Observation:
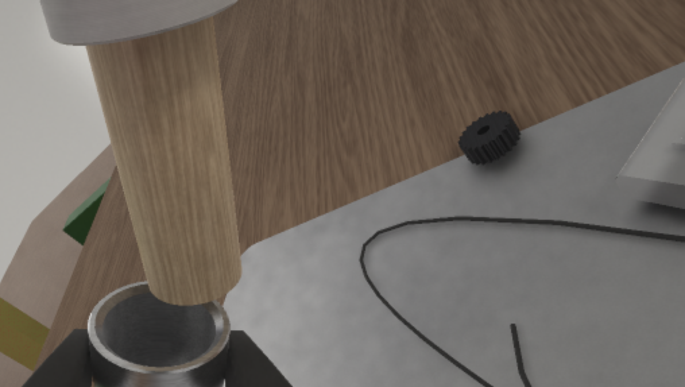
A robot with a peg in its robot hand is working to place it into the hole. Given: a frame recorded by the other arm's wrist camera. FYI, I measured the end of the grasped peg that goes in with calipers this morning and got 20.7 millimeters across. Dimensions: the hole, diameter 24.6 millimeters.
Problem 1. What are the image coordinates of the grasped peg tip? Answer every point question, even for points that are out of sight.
[194, 275]
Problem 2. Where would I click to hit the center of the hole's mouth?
[159, 321]
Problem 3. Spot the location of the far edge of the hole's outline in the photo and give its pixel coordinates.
[161, 287]
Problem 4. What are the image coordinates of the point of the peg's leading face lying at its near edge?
[194, 304]
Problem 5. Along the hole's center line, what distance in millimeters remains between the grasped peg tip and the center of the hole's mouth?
6.3 mm
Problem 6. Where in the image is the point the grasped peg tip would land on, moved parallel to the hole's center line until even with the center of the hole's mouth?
[193, 297]
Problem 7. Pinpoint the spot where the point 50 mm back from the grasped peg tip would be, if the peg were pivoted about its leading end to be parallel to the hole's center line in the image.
[211, 13]
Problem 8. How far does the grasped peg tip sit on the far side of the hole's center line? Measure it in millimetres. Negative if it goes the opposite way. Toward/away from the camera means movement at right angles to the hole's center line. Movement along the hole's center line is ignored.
+8.7
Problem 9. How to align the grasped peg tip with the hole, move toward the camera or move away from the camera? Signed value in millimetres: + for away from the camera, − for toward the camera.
-8.7
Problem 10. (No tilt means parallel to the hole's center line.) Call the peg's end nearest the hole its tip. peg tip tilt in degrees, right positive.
11.7
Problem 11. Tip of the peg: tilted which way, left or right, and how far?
11.7° to the right
